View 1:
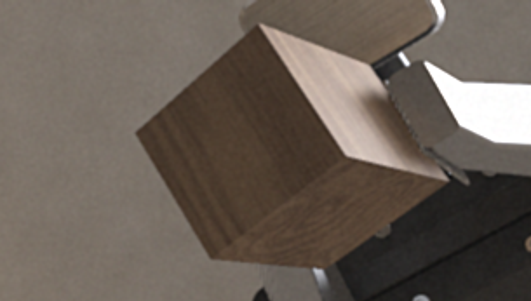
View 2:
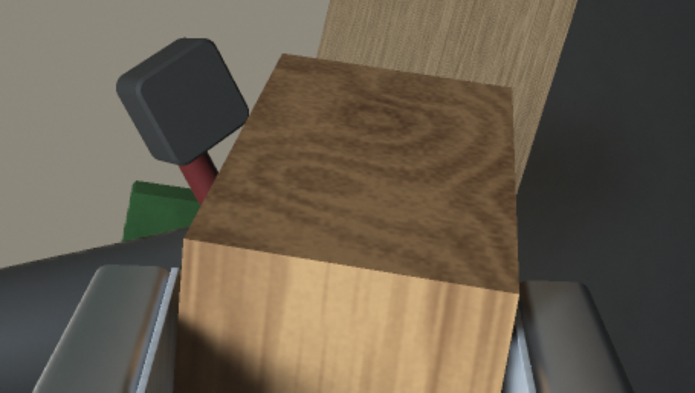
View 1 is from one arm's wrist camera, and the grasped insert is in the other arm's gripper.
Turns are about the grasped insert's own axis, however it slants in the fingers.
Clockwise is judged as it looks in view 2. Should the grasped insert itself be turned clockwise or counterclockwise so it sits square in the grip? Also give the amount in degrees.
Counterclockwise, 4 deg
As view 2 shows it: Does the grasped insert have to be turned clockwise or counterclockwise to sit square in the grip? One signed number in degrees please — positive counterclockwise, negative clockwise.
+4
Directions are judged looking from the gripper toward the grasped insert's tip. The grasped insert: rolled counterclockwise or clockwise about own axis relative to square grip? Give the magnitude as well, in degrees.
Clockwise, 4 deg
